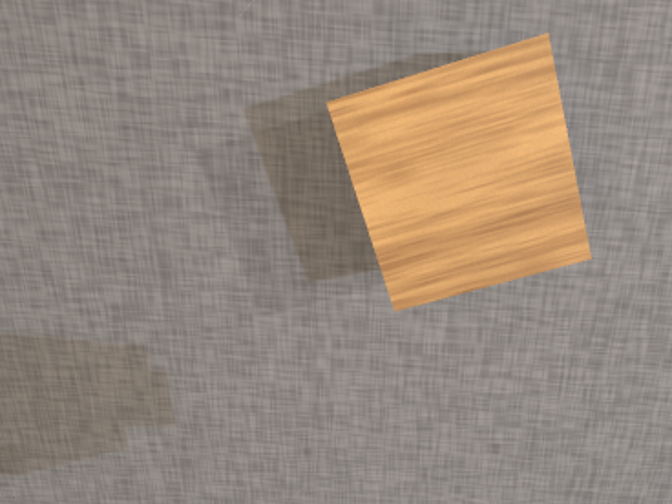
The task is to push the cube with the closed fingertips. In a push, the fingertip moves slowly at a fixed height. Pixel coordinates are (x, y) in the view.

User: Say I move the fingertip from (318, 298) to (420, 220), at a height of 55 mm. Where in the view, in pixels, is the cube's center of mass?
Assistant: (463, 172)

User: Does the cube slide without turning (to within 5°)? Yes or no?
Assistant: Yes
